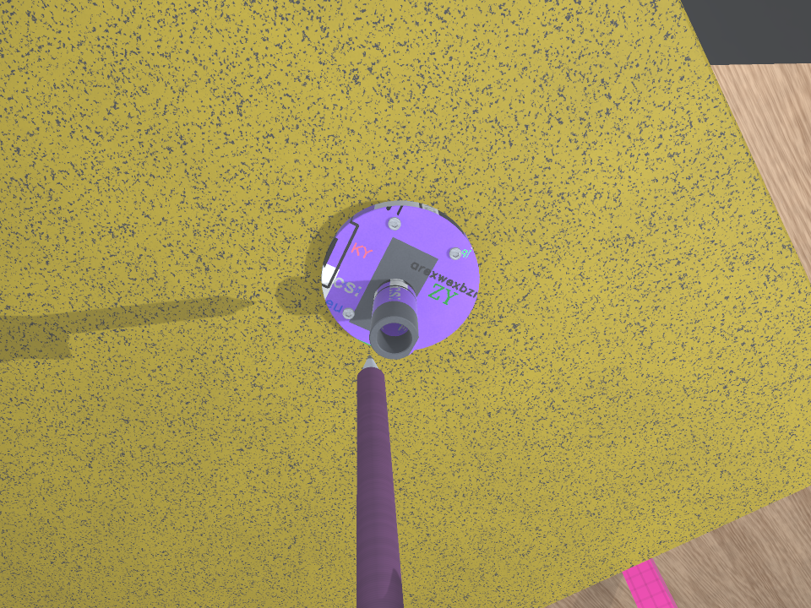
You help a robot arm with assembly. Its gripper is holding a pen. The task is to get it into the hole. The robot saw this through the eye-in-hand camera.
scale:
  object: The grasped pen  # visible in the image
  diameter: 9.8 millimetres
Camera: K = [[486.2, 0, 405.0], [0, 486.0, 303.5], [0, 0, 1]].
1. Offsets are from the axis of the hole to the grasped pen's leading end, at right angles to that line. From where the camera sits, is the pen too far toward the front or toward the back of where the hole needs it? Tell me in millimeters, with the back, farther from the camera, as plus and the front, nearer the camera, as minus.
+2.9 mm
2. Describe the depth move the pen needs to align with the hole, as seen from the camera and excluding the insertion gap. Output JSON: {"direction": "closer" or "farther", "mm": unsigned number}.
{"direction": "closer", "mm": 2.9}
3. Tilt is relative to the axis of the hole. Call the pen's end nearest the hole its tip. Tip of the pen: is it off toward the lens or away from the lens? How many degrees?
Toward the lens, 2°
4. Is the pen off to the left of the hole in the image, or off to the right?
It's off to the left.
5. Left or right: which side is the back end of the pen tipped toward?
Right
